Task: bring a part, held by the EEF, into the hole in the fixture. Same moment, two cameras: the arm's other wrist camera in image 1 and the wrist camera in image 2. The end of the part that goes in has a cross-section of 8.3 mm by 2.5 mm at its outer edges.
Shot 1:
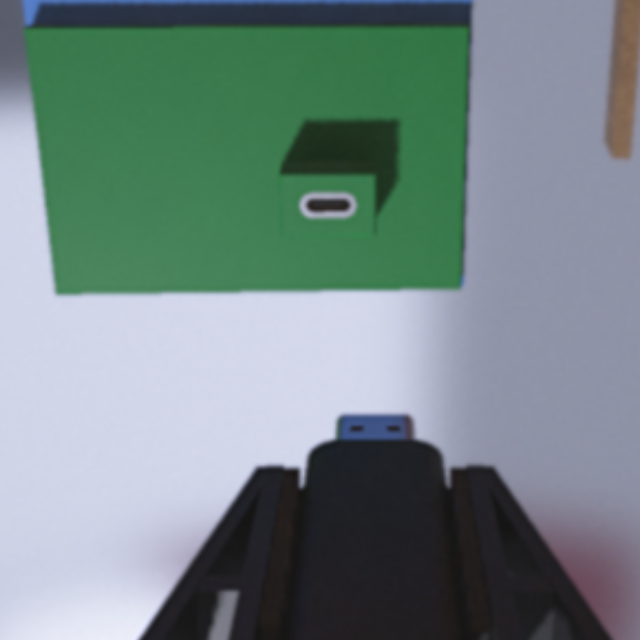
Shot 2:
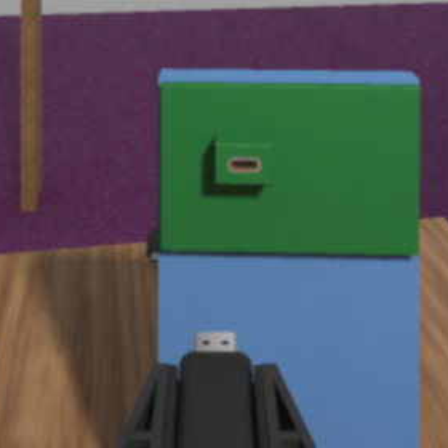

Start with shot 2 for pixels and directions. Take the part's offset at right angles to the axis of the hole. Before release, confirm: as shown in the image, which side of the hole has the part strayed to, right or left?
Left

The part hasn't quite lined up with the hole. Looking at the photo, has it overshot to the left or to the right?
It has overshot to the left.

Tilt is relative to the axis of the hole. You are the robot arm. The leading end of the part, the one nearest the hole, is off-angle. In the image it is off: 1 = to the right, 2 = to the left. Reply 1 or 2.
2

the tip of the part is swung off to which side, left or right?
left

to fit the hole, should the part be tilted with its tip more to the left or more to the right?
right
